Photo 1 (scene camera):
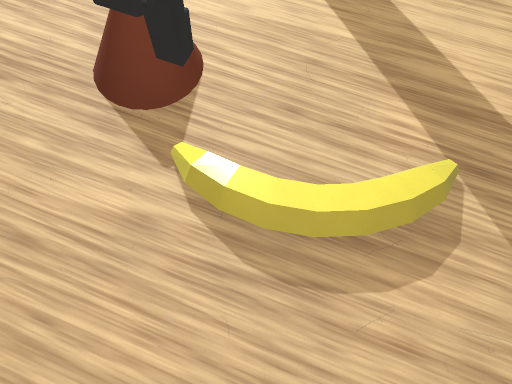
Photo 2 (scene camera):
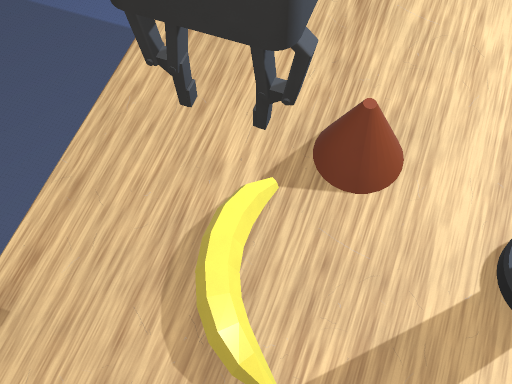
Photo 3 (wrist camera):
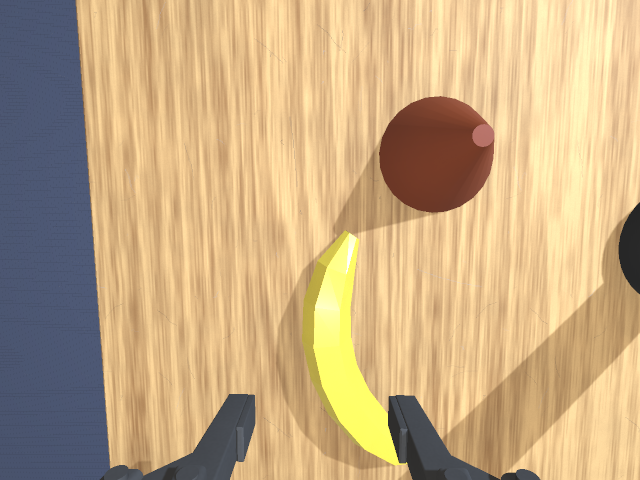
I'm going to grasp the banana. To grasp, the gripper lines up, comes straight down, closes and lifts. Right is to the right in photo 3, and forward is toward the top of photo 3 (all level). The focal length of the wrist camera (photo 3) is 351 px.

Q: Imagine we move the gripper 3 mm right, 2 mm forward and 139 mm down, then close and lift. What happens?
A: It's held firmly, and lifts cleanly.
